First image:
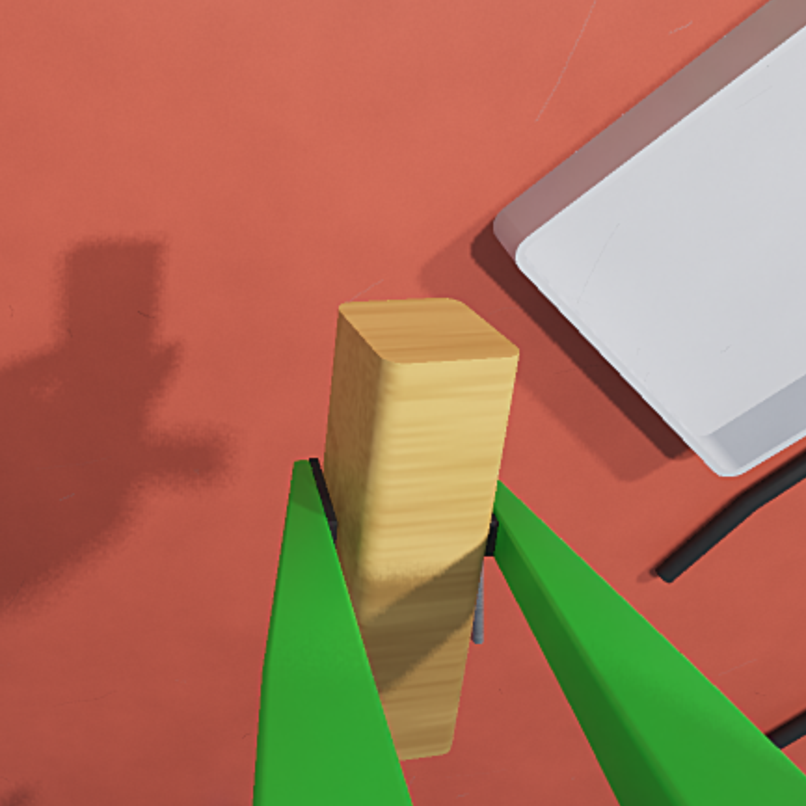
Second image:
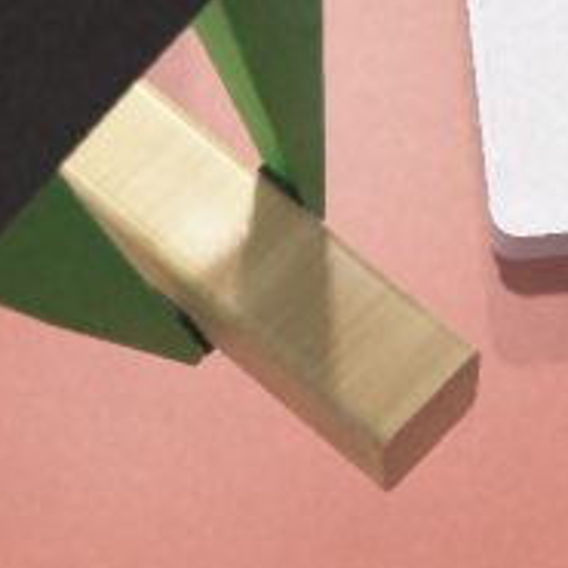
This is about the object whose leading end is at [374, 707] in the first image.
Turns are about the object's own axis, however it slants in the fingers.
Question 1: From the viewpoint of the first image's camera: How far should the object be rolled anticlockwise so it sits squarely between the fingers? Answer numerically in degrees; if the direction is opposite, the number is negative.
-10
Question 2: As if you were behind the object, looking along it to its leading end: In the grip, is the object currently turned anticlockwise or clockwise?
anticlockwise
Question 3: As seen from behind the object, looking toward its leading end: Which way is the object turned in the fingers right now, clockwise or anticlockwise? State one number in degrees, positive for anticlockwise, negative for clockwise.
+10
